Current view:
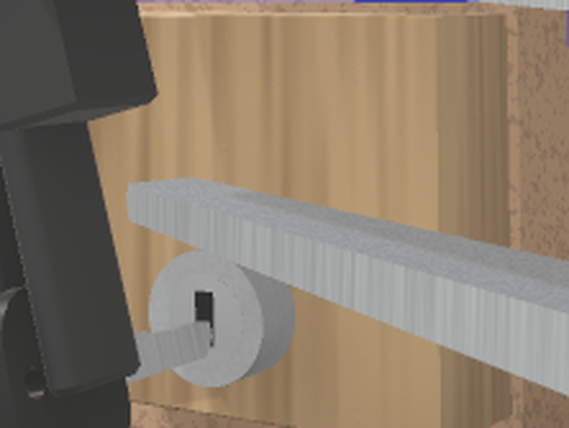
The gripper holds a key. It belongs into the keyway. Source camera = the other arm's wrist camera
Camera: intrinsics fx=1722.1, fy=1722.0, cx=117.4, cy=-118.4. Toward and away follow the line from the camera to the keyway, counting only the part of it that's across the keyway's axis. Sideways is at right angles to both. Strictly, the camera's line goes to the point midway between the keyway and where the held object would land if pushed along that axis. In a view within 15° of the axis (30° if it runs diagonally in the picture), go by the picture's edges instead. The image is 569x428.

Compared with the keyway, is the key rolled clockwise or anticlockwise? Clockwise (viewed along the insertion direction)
Anticlockwise
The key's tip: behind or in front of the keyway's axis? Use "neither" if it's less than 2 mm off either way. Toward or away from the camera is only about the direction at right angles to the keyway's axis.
neither
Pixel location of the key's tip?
(204, 330)
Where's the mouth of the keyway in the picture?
(204, 318)
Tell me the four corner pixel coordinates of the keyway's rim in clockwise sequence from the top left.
(195, 290), (213, 292), (213, 347), (195, 344)
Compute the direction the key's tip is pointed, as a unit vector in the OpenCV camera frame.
[0.57, 0.05, 0.82]
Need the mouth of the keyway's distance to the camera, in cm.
27.1 cm
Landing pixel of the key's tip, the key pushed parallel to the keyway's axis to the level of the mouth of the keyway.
(208, 329)
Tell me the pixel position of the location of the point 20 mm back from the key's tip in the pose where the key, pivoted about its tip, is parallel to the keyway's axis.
(130, 353)
